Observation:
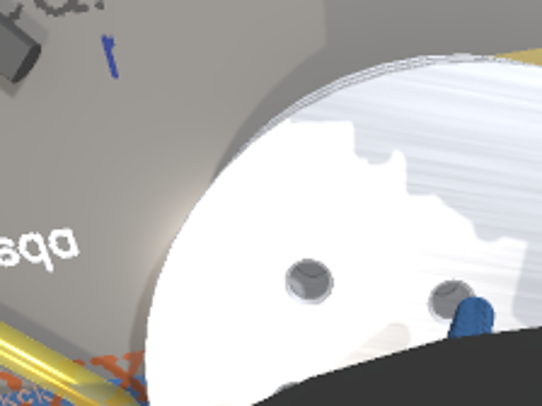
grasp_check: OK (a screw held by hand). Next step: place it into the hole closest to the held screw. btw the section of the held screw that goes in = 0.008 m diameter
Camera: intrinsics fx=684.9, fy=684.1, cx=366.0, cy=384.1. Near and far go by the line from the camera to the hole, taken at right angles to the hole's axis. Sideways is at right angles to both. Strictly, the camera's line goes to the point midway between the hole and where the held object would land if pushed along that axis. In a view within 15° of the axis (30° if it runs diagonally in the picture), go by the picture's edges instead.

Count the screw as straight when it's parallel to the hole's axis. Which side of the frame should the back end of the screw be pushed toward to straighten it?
Right

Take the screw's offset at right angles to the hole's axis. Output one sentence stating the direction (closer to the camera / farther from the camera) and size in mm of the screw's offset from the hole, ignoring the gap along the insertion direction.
The screw is 7.8 mm closer to the camera.

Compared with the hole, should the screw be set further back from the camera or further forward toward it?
Further back

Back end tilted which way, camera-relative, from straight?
Toward the camera.

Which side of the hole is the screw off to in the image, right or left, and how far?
Right, 3.7 mm

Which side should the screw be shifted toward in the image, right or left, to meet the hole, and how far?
Left, 3.7 mm
